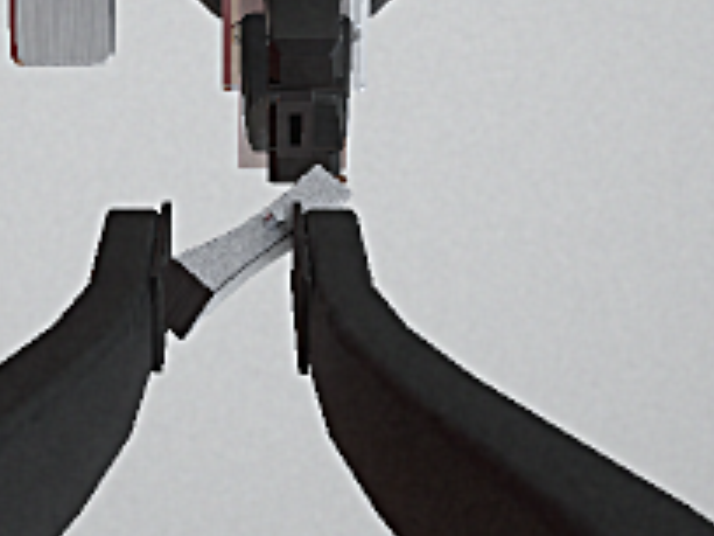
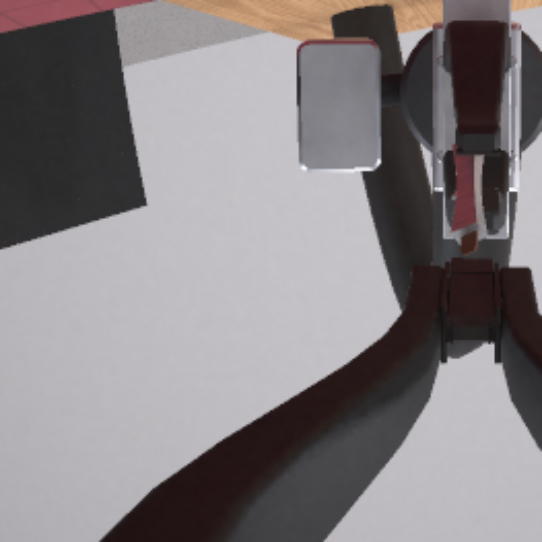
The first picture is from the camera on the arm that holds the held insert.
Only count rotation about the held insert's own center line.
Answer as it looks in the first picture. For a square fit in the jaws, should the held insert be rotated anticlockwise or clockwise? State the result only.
anticlockwise
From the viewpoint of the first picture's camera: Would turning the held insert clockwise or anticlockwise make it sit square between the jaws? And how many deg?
anticlockwise, 31°
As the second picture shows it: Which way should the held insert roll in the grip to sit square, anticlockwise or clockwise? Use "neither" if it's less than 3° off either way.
clockwise
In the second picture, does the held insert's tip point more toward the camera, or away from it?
toward
